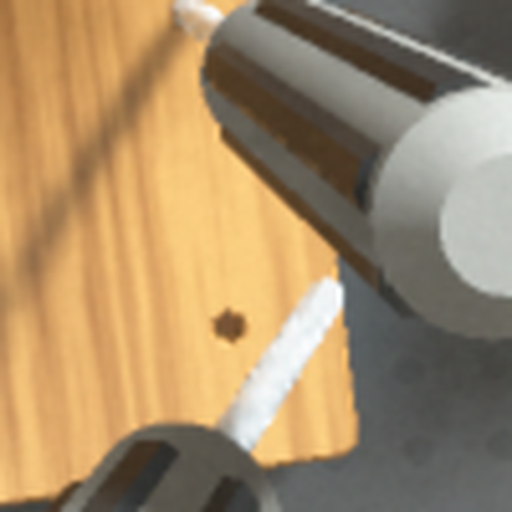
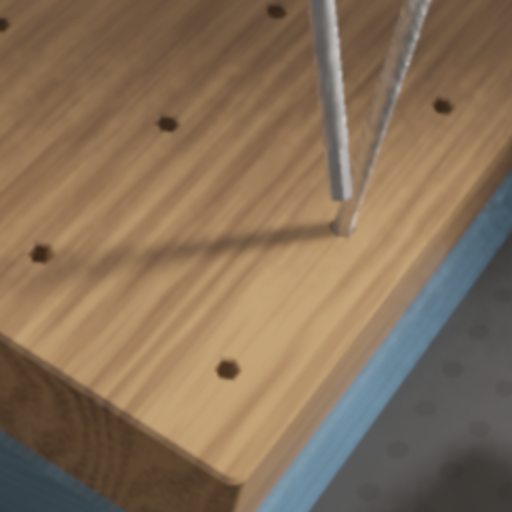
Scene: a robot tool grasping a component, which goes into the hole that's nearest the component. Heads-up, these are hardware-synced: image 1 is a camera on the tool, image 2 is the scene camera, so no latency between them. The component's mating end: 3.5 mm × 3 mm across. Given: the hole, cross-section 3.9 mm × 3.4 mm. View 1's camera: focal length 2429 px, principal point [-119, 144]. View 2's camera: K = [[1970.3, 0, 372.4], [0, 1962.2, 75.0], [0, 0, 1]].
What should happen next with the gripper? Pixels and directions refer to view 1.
Tilt the component's rear end 18.3 deg to the right and 2.4 deg toward the top of the picture, pivoting on its leading end. Roll it 9.4 deg anticlockwise, as seen from its rear end. Move the component 4.0 mm to the left and 11.3 mm toward the bottom of the picture. Then slide it straight in.
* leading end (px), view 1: [326, 294]
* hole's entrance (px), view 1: [228, 329]
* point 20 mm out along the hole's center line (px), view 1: [255, 369]
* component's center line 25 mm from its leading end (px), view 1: [284, 359]
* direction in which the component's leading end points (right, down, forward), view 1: [0.32, -0.17, 0.93]
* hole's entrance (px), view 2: [226, 368]
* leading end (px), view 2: [340, 195]
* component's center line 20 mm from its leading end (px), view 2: [329, 86]
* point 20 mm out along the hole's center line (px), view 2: [248, 292]
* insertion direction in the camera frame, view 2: [-0.21, 0.67, 0.71]
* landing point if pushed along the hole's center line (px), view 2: [292, 343]
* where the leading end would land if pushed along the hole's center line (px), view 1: [267, 229]
